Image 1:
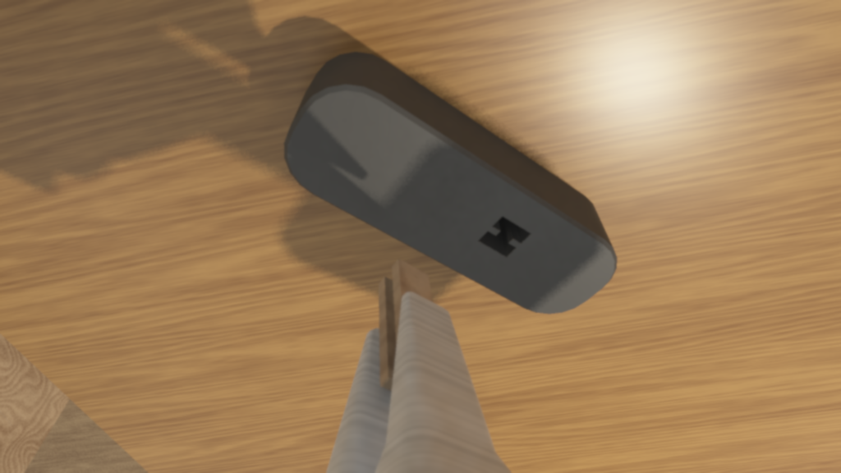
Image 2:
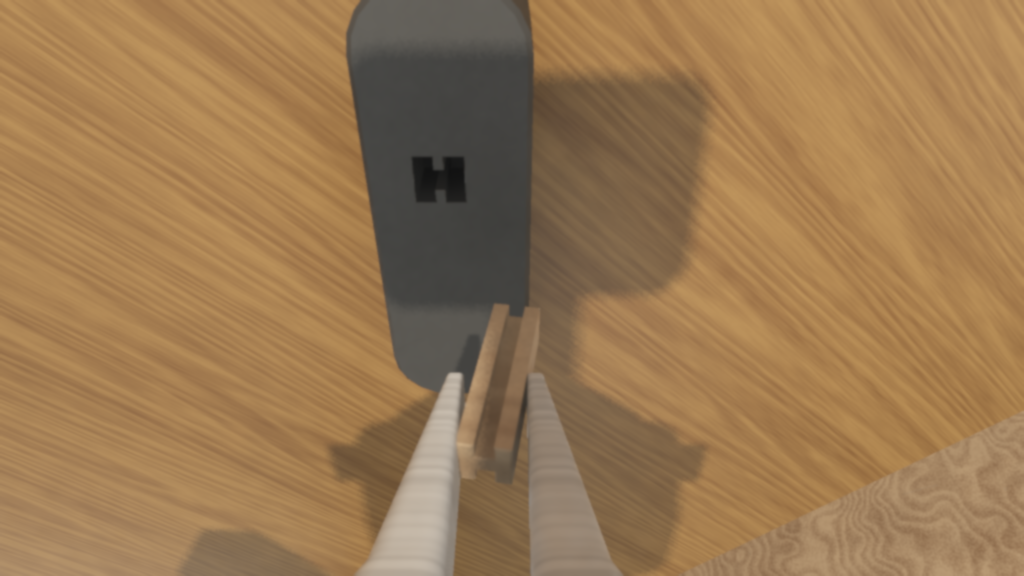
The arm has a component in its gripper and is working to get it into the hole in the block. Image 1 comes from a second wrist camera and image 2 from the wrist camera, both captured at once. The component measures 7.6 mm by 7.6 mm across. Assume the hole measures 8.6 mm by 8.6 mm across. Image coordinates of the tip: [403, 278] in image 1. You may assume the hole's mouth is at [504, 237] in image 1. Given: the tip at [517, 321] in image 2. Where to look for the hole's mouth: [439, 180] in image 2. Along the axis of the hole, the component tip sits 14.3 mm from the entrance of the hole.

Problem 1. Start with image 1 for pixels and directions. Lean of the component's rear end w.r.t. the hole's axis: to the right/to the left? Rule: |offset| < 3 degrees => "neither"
right
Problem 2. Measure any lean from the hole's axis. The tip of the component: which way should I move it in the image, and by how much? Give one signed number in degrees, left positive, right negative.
-5.4°
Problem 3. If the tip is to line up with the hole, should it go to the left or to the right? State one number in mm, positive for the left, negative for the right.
-22.9
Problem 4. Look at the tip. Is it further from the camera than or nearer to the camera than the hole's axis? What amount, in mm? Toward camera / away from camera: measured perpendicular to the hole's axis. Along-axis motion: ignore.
2.6 mm nearer
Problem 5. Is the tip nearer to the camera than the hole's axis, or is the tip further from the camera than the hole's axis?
nearer
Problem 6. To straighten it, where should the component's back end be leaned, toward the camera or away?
It should be leaned away from the camera.
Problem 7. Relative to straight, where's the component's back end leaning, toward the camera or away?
It's leaning toward the camera.
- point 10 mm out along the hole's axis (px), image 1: [510, 266]
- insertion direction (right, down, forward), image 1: [0.00, -0.61, 0.79]
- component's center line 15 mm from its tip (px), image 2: [501, 387]
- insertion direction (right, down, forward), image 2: [0.00, -0.61, 0.79]
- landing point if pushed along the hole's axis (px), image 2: [516, 271]
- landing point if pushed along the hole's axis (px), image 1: [405, 236]
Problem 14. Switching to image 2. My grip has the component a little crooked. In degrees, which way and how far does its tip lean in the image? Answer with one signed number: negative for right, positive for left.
-8.9°
